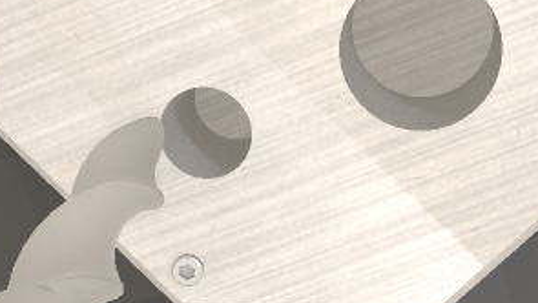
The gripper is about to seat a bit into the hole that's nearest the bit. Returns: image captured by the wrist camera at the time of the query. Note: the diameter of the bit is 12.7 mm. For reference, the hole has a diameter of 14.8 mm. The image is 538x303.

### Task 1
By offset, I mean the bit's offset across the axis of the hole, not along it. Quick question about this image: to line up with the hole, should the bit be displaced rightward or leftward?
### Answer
It should be displaced rightward.
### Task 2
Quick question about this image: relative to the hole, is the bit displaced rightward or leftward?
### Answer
It's displaced leftward.
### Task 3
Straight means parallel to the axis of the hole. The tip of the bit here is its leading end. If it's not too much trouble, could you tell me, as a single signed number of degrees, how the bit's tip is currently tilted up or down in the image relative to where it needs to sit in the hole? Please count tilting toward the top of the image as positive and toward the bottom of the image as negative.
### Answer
+4.3°
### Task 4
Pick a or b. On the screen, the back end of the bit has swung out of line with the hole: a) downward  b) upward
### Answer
a
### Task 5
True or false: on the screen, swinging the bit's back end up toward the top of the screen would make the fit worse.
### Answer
False
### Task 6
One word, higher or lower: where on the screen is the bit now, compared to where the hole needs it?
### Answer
lower
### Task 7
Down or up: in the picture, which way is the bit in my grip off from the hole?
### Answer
down
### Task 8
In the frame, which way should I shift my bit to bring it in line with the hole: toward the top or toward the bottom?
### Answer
top
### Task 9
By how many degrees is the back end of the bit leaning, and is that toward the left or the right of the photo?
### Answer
3.4°, toward the right.
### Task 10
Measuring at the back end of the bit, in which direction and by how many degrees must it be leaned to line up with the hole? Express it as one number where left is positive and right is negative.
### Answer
+3.4°
